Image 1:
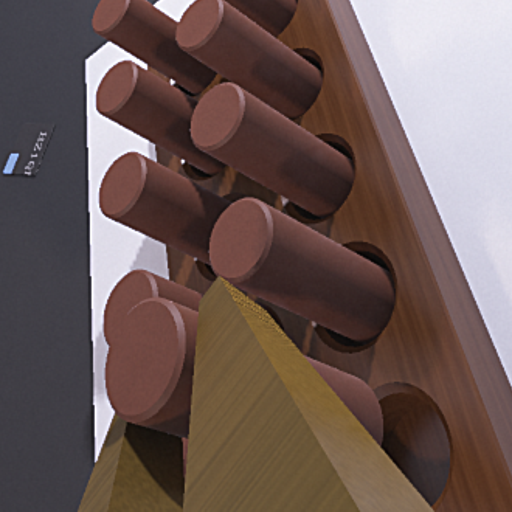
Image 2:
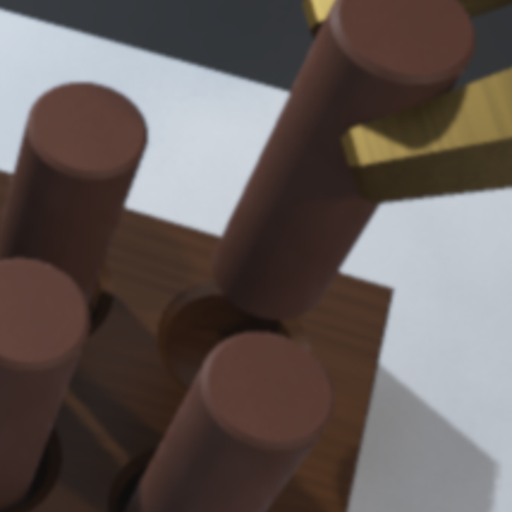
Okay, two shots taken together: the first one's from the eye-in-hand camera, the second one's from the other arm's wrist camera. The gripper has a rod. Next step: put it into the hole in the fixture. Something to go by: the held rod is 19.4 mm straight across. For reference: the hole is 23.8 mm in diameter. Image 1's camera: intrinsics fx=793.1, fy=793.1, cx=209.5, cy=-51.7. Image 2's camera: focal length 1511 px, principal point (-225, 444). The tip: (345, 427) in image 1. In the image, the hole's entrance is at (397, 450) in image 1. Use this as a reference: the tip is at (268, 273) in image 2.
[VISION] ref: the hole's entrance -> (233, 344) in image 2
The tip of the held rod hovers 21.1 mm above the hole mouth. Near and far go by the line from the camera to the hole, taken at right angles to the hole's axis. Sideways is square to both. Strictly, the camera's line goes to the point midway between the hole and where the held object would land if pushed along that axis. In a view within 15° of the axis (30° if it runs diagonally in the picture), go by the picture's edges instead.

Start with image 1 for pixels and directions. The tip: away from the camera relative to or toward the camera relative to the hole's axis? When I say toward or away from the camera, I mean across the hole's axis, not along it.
Toward
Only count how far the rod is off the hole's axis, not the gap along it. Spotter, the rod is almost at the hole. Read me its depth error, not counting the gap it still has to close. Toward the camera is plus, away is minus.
+1 mm
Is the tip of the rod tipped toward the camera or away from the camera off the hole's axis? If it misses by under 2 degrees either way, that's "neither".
neither
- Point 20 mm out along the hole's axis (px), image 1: (344, 433)
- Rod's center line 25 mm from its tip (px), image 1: (270, 401)
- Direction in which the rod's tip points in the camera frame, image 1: [0.67, 0.52, 0.53]
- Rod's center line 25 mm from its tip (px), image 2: (317, 182)
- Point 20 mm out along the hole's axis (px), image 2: (267, 283)
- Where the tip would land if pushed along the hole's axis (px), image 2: (232, 338)
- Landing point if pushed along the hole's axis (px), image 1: (400, 446)
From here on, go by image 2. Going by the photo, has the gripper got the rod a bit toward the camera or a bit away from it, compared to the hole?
A bit away from the camera, 1 mm.
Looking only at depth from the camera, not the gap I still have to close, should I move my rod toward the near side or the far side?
Toward the near side.
